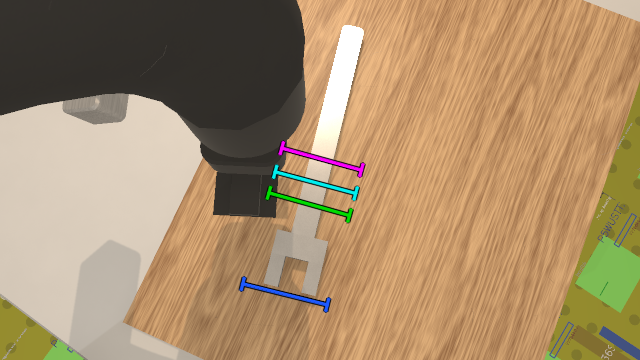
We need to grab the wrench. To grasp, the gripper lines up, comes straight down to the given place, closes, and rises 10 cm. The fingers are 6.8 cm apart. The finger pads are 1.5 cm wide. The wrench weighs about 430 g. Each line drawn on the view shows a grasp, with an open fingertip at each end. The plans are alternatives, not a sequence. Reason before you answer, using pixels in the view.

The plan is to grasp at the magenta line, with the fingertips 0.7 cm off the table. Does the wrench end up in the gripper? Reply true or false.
Open fingertips: (281, 148) and (361, 170)
Way in: clear.
The fingers overlap it by 0.4 cm from their tips.
Width at the pads: 1.8 cm
Once gripped, the pads press on it head-on.
Weight: about 430 g
Center of mass: (320, 165), 0.6 cm horizontally from the middle of where it's gripped
The pads can hold that.
Answer: true

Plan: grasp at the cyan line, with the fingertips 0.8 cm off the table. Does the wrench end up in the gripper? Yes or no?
Open fingertips: (275, 171) and (355, 193)
Way in: clear.
The fingers overlap it by 0.3 cm from their tips.
Width at the pads: 1.8 cm
Once gripped, the pads press on it head-on.
Weight: about 430 g
Center of mass: (320, 165), 1.5 cm horizontally from the middle of where it's gripped
The pads can hold that.
Answer: Yes
